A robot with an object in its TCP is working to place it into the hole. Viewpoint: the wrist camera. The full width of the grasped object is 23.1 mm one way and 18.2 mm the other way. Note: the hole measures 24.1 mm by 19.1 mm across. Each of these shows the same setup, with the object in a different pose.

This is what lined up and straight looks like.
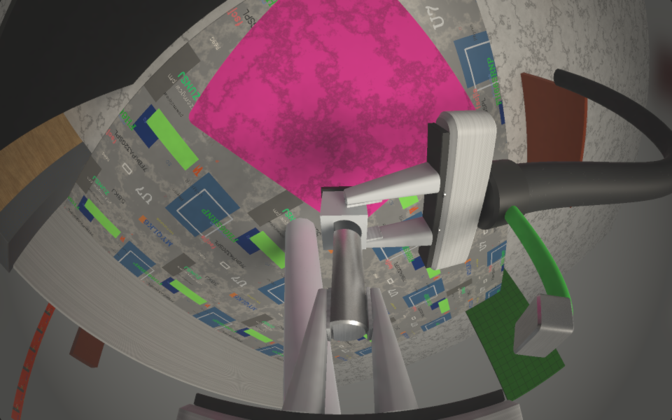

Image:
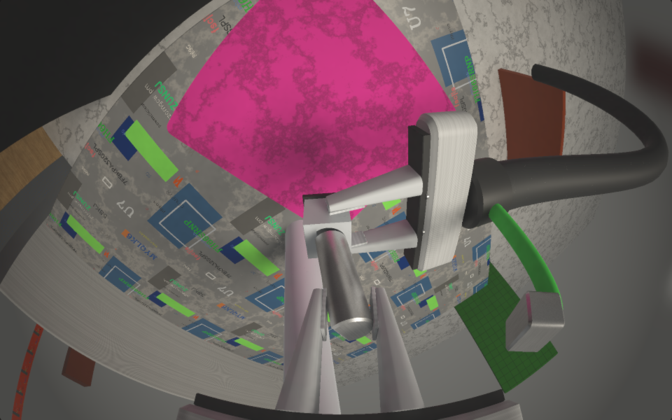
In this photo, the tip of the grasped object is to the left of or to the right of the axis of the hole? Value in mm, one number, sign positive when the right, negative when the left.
+0.9

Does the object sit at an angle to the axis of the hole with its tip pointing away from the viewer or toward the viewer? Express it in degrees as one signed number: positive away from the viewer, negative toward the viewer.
+0.6

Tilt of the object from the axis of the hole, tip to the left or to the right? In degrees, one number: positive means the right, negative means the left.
-6.5

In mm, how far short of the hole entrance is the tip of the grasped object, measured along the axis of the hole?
3.3 mm

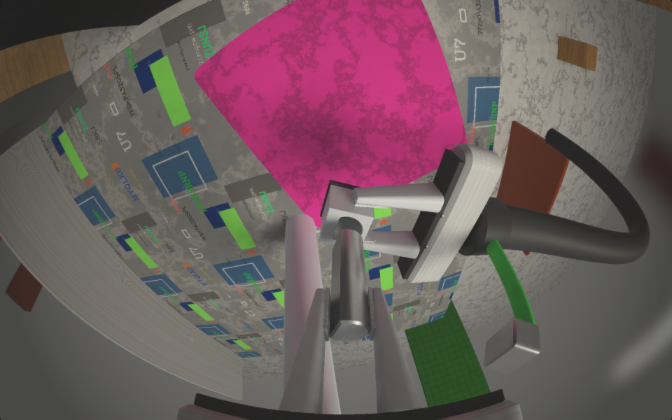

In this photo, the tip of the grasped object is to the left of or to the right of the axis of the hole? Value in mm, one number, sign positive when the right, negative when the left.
+0.1

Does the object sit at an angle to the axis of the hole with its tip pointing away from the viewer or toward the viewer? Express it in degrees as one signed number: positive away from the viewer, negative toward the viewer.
0.0

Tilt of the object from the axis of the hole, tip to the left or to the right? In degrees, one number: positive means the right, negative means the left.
0.0

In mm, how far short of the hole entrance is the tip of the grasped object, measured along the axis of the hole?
11.2 mm

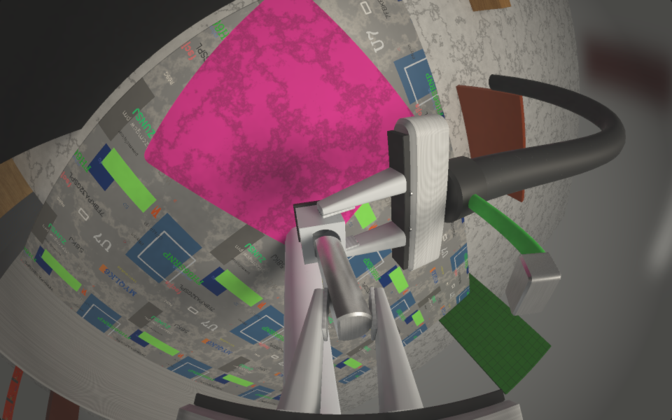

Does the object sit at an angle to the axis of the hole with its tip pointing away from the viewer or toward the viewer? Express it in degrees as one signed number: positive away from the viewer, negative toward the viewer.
0.0

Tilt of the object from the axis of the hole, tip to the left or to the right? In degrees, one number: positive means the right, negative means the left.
+0.1

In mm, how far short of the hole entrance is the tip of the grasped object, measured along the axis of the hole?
6.3 mm

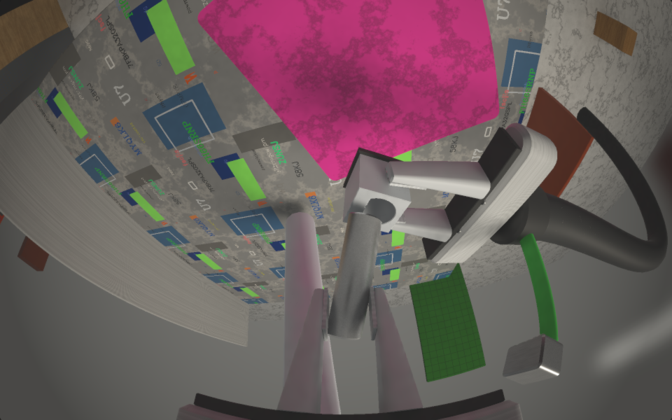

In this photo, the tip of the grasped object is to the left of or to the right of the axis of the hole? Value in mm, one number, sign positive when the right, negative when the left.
-7.8

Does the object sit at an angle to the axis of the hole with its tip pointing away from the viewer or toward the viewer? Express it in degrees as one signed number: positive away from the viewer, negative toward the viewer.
-22.7

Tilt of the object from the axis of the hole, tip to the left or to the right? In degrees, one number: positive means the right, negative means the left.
+8.6

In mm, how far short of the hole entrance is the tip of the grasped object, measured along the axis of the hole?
5.0 mm

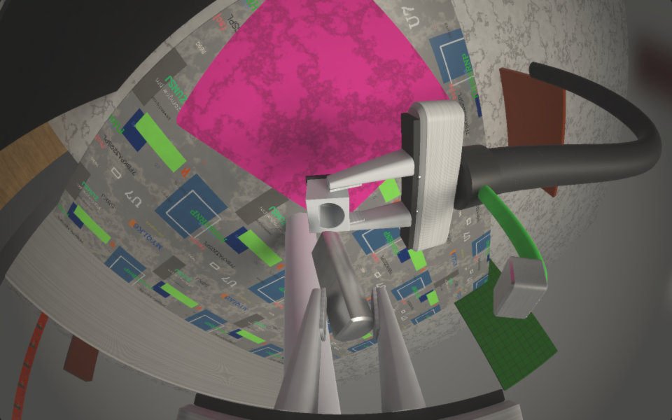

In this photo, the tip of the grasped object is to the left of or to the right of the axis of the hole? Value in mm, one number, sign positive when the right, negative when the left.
-3.2

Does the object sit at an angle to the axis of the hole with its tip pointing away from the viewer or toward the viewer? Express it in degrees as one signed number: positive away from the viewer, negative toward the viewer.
+0.8

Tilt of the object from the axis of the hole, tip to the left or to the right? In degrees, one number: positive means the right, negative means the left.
-10.8

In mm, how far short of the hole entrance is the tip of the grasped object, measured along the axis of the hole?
27.9 mm

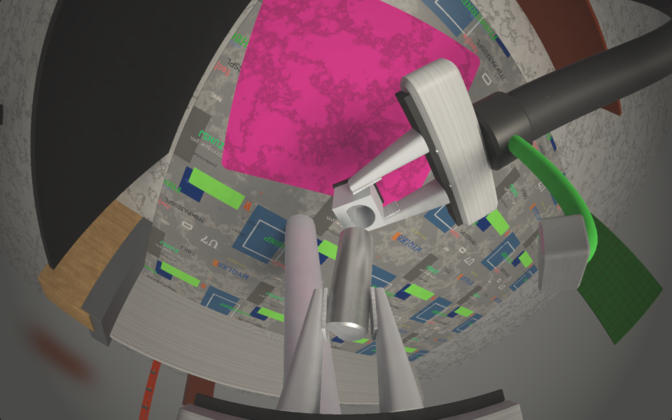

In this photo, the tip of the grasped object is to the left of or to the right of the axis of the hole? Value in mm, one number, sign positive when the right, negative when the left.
-2.7

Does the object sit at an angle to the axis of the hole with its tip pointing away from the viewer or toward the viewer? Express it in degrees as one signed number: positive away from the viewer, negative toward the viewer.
-1.8

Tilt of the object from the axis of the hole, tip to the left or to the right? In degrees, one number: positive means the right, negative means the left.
+4.3

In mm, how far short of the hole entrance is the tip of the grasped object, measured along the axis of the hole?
29.1 mm

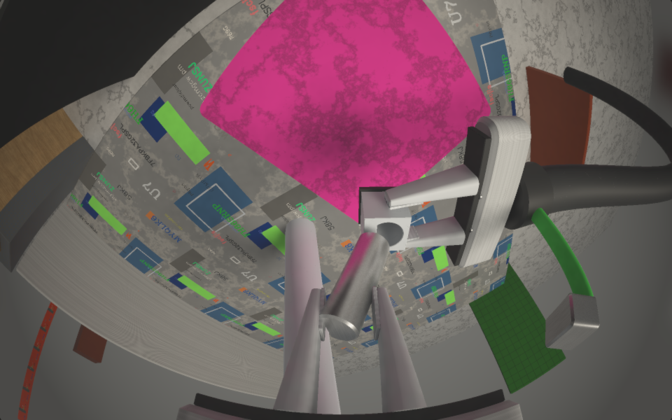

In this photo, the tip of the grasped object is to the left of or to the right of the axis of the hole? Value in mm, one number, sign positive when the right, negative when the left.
-9.7

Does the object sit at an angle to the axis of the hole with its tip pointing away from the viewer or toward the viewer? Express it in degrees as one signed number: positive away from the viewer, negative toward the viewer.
+8.5

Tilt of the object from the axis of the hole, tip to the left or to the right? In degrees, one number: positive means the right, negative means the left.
+19.2

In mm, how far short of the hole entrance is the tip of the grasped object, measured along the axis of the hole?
7.3 mm
